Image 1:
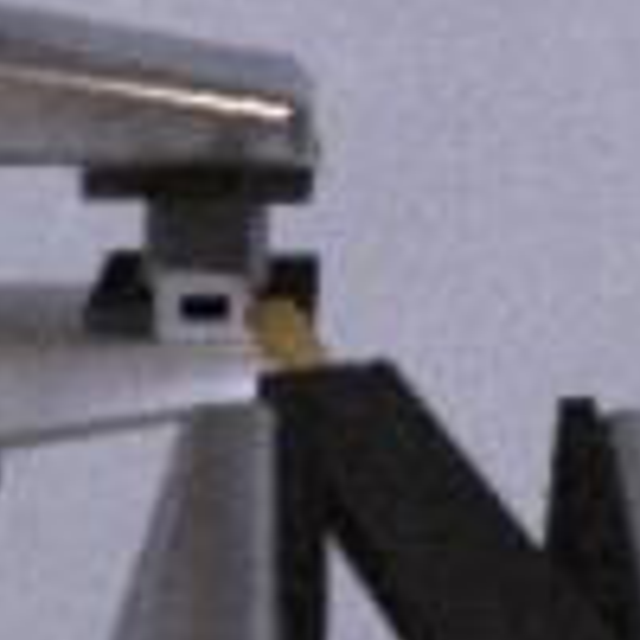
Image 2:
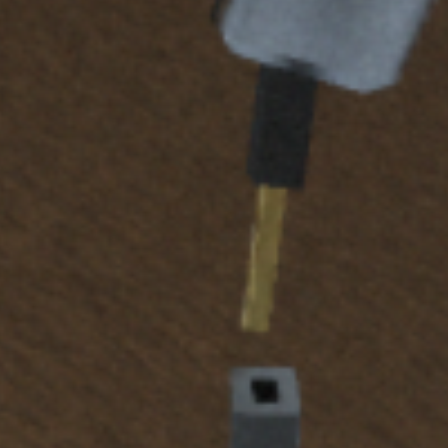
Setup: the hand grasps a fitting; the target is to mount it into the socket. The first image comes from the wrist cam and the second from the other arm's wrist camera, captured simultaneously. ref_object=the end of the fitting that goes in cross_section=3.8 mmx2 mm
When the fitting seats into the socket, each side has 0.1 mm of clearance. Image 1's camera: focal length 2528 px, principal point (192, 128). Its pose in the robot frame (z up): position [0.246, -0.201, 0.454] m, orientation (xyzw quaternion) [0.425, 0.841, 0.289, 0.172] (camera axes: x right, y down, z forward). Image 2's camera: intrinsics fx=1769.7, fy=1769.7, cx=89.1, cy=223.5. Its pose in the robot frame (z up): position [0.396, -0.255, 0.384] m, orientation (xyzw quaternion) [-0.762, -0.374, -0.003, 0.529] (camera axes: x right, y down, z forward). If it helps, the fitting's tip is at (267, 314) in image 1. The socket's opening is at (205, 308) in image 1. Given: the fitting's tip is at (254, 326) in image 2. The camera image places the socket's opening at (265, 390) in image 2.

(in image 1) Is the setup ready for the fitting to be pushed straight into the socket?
Not yet. Swing the fitting's rear end 16.8° to the left and 6.5° toward the viewer, pivoting on its leading end. Shift the fitting 4.7 mm to the left and 0.7 mm away from the viewer. Then guide it straight in.
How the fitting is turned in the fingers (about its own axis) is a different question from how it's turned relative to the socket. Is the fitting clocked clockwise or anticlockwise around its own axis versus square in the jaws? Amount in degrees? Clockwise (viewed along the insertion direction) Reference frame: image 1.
Can't tell exactly from this view: probably between 16.0° clockwise and 14.0° anticlockwise. I'd look again from closer, or from another side.
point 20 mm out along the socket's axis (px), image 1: (203, 406)
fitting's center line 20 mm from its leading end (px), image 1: (357, 438)
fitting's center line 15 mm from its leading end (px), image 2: (277, 154)
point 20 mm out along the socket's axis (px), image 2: (276, 174)
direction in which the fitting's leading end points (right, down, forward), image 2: [-0.11, 0.98, 0.16]
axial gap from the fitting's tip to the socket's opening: 3.5 mm
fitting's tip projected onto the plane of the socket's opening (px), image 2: (252, 361)
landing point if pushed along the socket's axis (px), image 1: (266, 298)
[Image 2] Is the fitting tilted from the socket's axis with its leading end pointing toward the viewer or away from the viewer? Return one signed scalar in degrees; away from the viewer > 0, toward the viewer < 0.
-17.4
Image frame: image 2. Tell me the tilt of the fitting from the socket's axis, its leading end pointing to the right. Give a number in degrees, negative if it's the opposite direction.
-4.4
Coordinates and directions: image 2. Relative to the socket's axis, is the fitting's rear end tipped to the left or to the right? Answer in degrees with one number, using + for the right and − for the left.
+4.4
